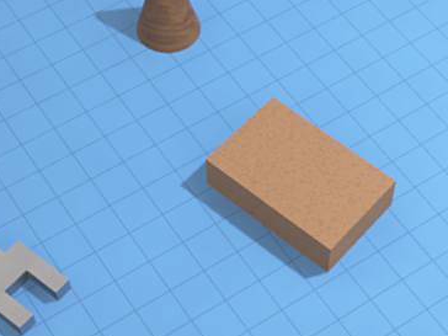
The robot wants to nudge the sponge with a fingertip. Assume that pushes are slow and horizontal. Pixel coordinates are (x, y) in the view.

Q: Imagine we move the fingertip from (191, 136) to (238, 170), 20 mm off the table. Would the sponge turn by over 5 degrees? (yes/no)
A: yes
